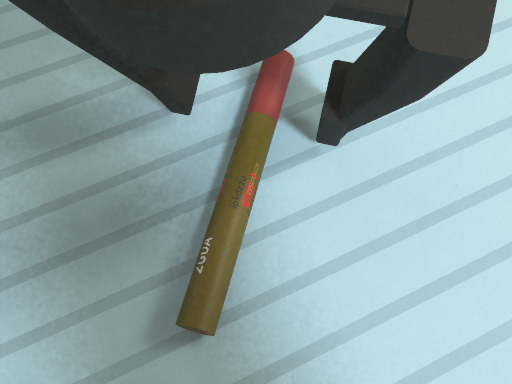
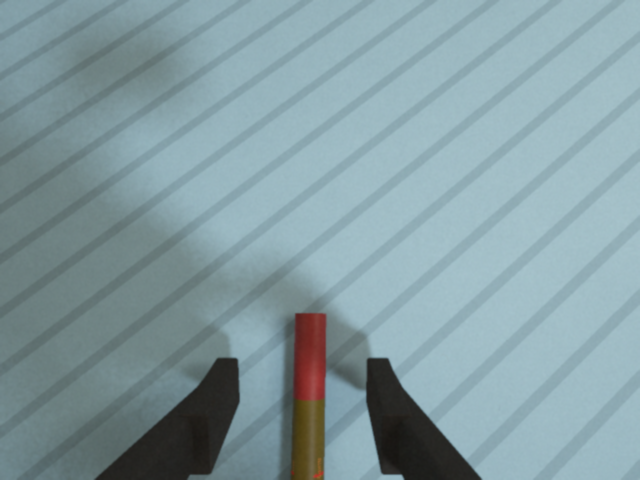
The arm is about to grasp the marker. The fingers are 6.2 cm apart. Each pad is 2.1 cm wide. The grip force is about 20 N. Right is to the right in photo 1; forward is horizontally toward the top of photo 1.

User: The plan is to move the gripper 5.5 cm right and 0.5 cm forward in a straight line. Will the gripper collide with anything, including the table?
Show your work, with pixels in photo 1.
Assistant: Path of the gripper's tip: (257, 104) to (369, 96)
Height above the table: 1.1 cm to 1.0 cm
After 2.8 cm, a finger hits the marker at (247, 107).
Answer: Yes.
